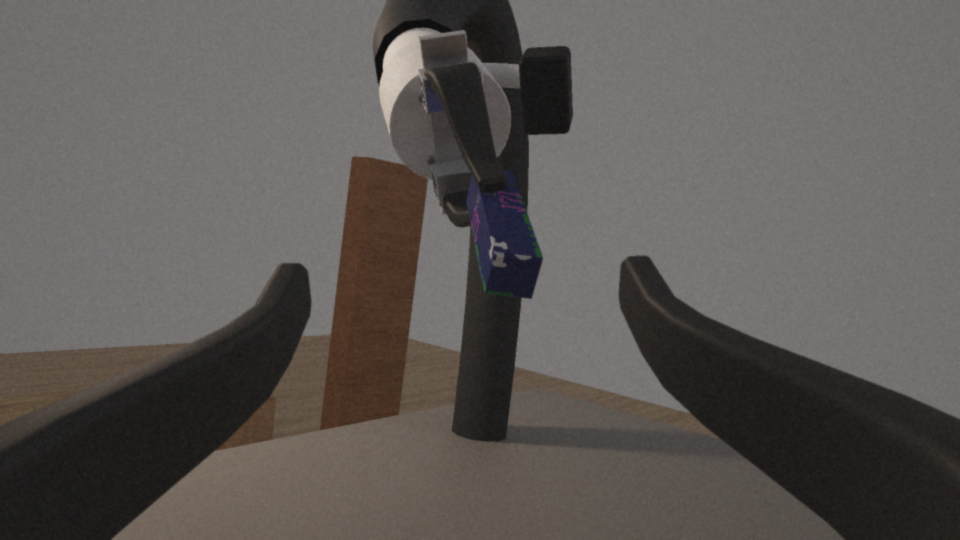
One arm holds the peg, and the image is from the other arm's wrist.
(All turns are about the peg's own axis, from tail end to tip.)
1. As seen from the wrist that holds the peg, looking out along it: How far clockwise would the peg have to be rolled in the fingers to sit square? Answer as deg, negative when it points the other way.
+16
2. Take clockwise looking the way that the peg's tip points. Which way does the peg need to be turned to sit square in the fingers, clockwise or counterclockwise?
Clockwise
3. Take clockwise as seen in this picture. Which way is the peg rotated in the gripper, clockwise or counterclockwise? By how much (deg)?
16° clockwise
